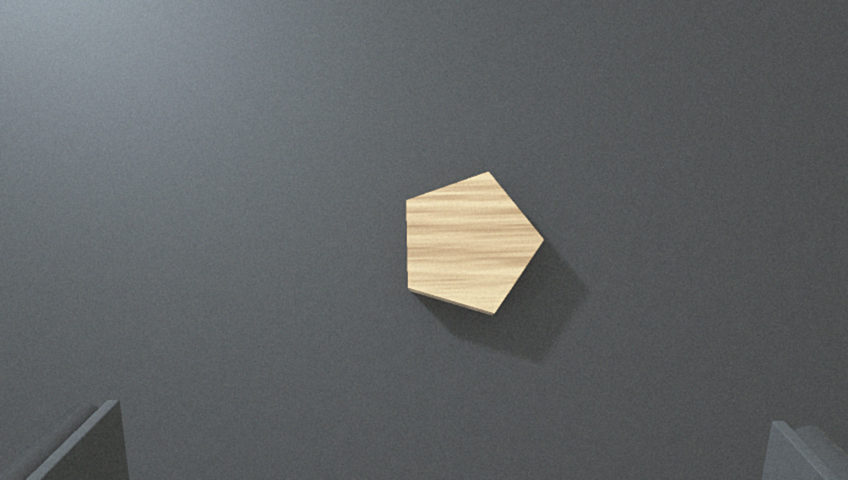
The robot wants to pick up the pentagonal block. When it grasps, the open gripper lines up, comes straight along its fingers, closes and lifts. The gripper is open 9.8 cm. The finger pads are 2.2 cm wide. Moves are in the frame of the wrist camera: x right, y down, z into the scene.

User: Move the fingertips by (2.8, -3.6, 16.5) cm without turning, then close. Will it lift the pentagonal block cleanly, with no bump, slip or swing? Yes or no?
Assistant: Yes
